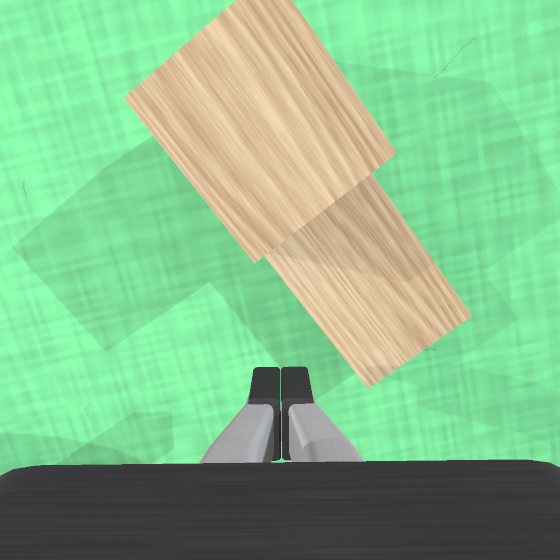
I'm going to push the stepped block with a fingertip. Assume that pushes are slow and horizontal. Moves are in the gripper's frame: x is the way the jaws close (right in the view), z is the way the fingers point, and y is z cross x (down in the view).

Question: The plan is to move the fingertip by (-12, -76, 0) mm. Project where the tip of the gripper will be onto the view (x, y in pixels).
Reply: (235, 153)

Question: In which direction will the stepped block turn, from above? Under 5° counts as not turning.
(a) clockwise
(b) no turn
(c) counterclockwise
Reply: a

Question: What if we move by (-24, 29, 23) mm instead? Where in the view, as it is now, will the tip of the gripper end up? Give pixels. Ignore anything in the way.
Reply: (222, 433)

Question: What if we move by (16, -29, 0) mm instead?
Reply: (331, 306)

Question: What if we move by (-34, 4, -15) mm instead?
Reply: (166, 433)

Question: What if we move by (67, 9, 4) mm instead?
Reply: (476, 409)

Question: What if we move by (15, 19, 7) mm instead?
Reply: (322, 431)

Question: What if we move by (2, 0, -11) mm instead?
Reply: (288, 410)

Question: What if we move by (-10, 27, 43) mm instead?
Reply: (259, 404)
